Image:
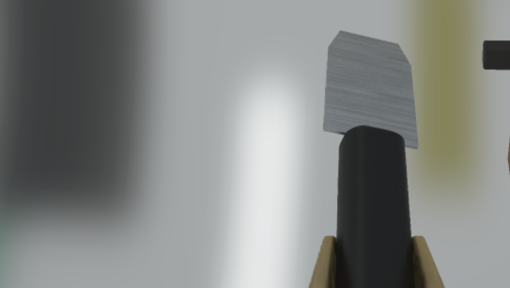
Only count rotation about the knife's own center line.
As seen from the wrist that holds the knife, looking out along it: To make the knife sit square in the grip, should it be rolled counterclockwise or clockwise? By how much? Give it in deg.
Counterclockwise, 18 degrees
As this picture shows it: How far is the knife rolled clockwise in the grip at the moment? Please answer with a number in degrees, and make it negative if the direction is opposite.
18
